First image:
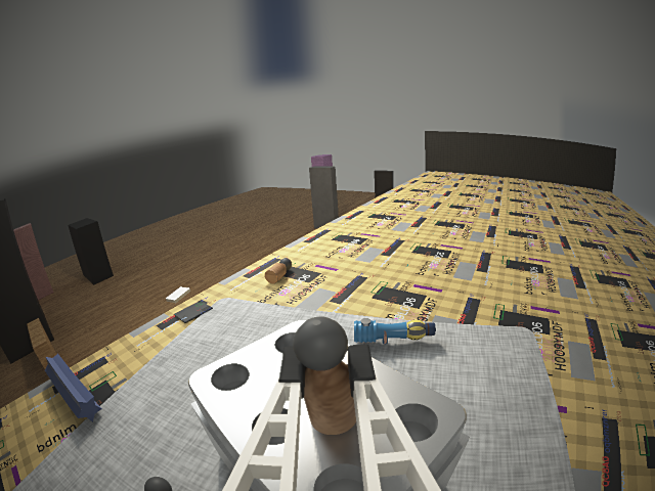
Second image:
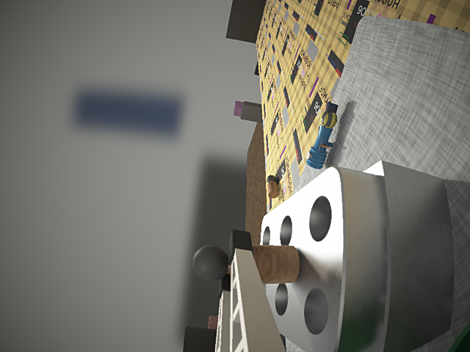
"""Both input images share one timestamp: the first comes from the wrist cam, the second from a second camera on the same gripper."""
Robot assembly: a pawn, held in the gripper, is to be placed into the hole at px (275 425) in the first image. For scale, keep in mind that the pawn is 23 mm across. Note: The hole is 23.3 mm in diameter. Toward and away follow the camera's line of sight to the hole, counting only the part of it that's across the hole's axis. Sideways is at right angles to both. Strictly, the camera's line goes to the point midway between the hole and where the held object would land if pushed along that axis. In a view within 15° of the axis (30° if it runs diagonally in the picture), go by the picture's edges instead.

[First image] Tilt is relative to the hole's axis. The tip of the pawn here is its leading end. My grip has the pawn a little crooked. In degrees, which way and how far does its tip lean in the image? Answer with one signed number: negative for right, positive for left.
-3°

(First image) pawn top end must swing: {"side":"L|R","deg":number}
{"side":"R","deg":3}

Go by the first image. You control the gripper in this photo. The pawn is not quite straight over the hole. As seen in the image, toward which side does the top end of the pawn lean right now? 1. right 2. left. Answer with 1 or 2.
2

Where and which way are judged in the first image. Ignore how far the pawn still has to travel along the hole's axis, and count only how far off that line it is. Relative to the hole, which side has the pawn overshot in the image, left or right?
Right

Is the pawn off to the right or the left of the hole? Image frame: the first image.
It's off to the right.

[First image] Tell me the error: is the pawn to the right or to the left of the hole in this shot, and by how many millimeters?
To the right, 28.0 millimeters

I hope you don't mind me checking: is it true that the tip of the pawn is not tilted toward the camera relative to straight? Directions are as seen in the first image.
Yes
